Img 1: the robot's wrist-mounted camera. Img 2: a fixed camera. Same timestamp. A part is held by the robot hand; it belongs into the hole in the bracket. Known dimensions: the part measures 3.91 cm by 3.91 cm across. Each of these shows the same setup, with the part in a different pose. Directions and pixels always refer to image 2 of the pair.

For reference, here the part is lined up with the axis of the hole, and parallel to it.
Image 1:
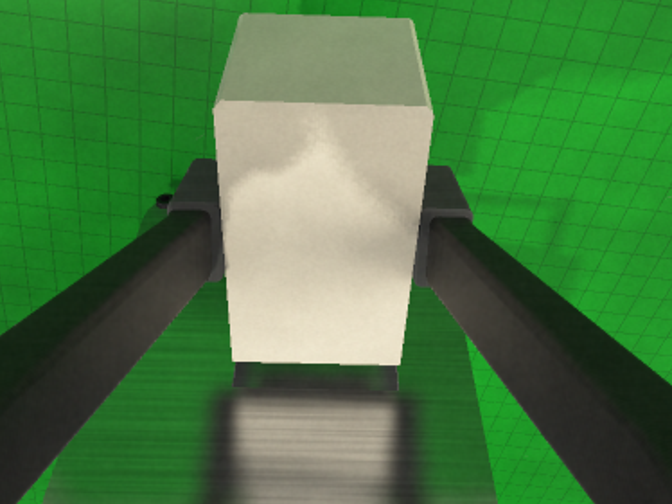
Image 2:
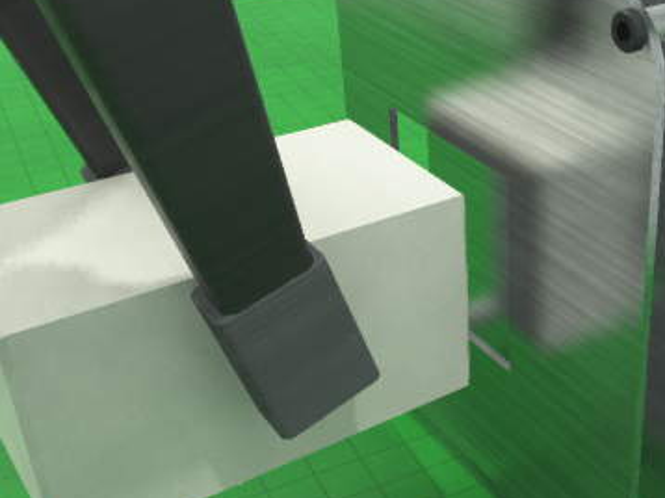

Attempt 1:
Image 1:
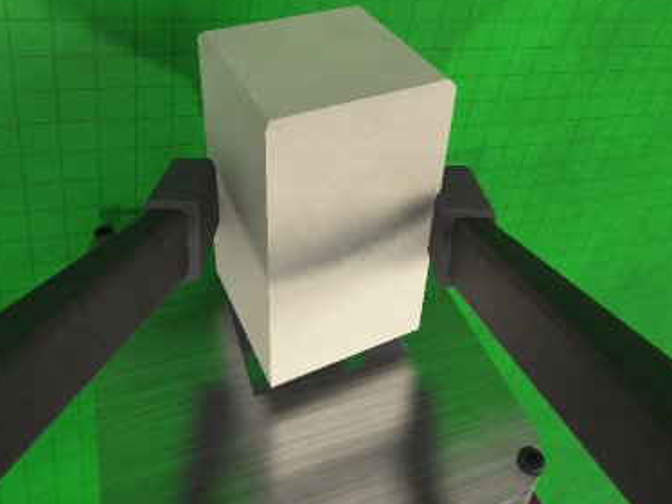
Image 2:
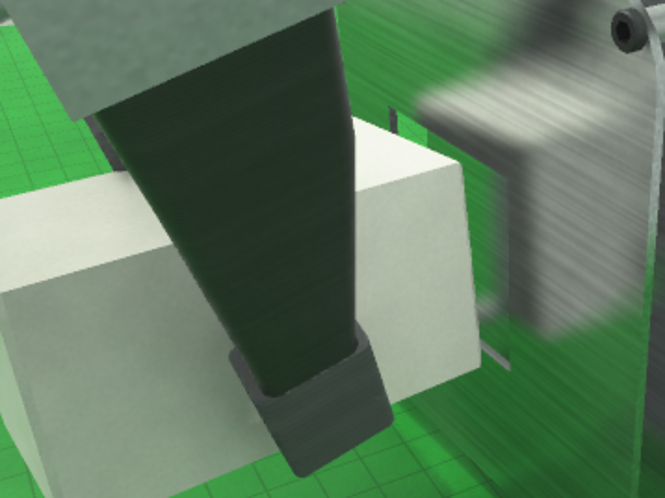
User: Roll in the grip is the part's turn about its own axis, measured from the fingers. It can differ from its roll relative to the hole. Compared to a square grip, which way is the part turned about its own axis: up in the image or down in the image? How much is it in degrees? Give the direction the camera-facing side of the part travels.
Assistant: up, 26°
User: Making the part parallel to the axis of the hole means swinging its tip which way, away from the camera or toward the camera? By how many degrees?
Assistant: 0°
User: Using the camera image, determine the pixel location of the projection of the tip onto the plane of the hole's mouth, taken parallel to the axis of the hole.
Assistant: (447, 226)
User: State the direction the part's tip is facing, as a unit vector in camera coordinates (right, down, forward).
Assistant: [0.78, -0.29, 0.56]
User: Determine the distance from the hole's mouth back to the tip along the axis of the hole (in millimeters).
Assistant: 6 mm

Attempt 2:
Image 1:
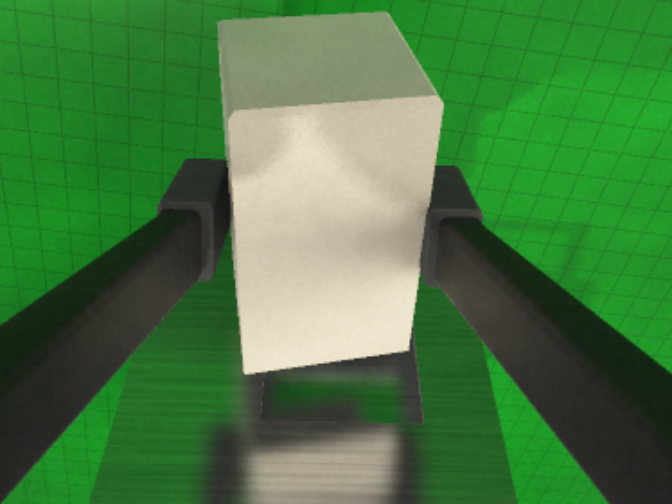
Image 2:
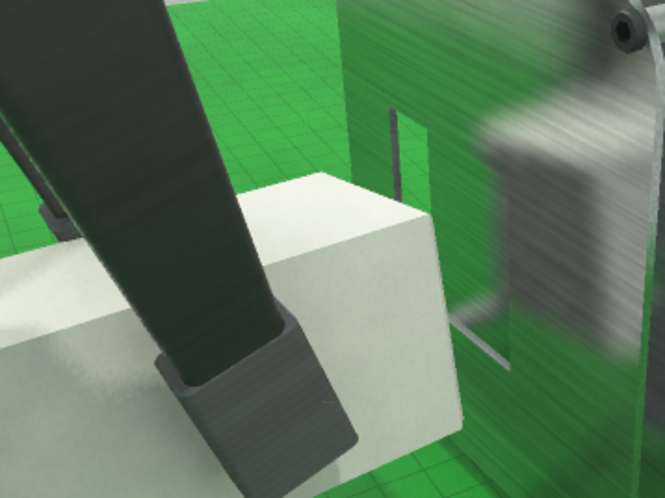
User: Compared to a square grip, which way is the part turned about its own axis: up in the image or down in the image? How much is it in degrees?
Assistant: up, 11°
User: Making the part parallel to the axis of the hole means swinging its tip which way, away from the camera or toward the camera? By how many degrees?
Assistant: 0°
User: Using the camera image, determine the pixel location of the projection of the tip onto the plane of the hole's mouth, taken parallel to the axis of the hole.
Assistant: (471, 266)
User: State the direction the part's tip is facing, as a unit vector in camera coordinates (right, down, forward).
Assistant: [0.77, -0.29, 0.56]
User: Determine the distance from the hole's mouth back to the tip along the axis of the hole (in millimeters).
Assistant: 16 mm

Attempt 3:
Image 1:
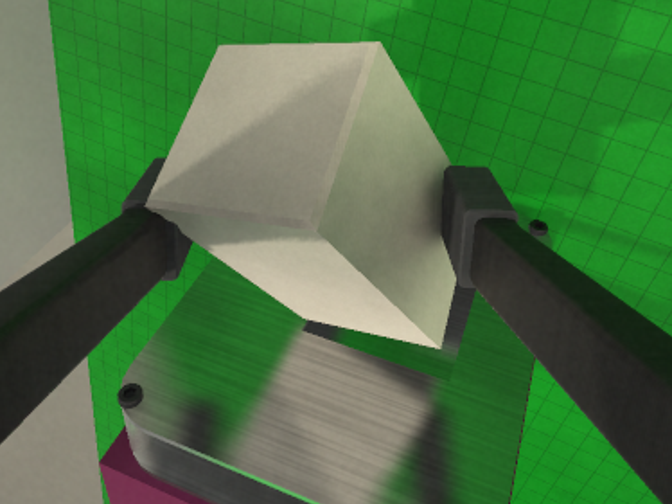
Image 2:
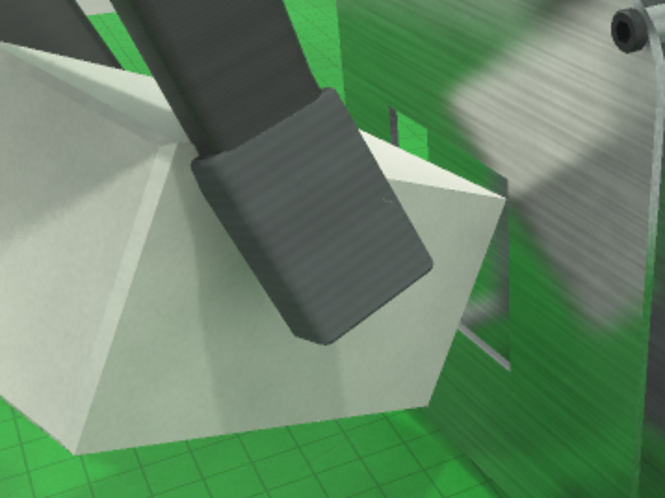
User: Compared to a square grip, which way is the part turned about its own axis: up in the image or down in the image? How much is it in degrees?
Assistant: down, 18°
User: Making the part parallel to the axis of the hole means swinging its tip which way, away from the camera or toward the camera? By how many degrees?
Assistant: toward, 30°
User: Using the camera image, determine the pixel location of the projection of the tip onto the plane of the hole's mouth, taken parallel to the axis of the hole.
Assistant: (455, 237)
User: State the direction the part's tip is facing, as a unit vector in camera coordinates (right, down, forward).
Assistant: [0.45, 0.04, 0.89]
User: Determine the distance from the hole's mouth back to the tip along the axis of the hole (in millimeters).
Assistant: 14 mm
